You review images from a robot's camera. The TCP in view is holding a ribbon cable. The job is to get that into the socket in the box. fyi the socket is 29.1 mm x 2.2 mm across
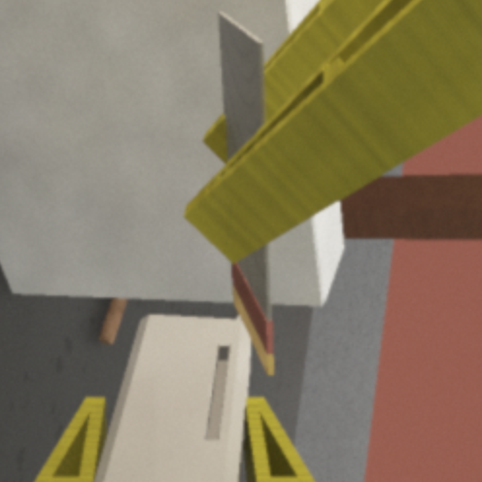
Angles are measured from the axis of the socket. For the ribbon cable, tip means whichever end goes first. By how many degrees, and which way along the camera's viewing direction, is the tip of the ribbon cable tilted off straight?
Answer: 4.7° toward the camera
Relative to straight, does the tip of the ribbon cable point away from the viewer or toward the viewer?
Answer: toward
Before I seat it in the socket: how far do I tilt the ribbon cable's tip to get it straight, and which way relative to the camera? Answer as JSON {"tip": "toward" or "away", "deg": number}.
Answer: {"tip": "away", "deg": 4.7}
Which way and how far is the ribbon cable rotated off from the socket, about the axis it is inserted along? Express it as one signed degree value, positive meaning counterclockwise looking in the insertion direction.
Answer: +15.8°
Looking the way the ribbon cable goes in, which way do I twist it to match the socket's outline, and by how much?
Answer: Clockwise, 15.8°
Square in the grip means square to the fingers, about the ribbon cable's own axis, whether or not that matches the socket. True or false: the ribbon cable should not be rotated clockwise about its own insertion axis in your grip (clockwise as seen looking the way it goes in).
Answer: False
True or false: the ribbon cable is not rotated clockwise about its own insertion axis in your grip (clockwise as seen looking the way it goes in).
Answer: True
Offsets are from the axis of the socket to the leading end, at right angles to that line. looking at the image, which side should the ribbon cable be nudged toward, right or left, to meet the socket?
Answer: left
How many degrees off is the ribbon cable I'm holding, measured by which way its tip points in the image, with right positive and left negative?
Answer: 5.0°
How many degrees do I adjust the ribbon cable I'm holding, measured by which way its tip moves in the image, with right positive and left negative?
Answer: -5.0°
